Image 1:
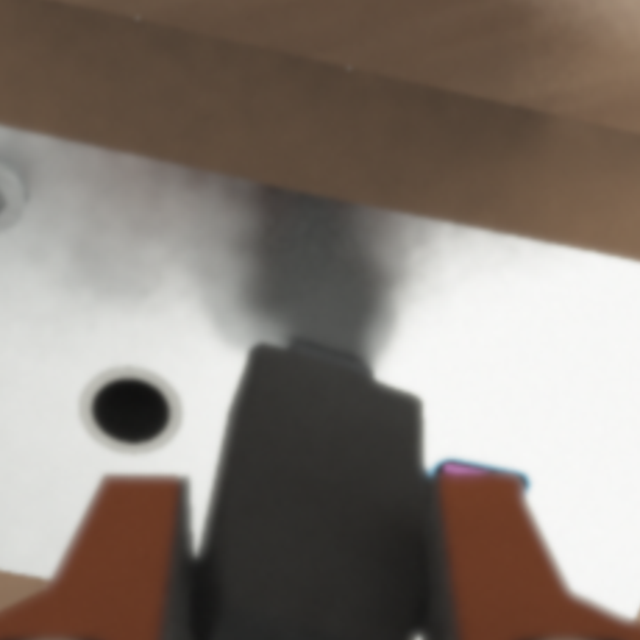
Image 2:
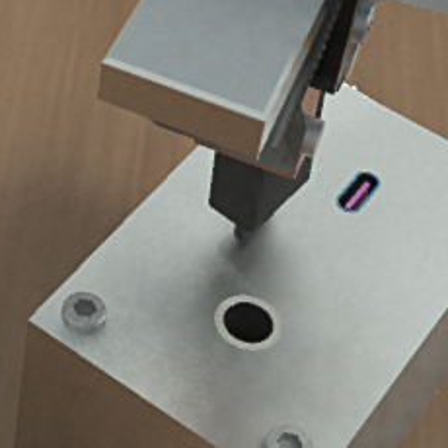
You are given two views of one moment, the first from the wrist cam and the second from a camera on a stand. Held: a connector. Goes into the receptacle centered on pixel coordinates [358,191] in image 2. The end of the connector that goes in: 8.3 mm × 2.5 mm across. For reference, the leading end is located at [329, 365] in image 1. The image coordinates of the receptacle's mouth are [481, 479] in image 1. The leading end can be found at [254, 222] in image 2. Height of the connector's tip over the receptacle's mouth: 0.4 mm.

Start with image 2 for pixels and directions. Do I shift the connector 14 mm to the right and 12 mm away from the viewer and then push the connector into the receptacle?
No. Tilt the connector's rear end 2 degrees to the right and 3 degrees away from the viewer, pivoting on its leading end. Roll it 6 degrees anticlockwise, as seen from its rear end. Then make that move, and slide it straight in.
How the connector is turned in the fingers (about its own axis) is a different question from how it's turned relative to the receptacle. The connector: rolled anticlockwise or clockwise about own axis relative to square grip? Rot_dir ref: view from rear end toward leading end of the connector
Clockwise
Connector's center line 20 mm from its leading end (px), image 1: [317, 494]
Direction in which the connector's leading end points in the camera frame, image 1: [0.06, -0.52, 0.86]
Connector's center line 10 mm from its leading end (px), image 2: [261, 178]
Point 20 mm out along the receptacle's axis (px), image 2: [384, 97]
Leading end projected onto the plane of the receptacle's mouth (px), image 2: [253, 224]
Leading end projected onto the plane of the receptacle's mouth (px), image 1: [329, 362]
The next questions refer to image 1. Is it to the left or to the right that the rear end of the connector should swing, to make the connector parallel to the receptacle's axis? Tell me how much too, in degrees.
3 degrees right
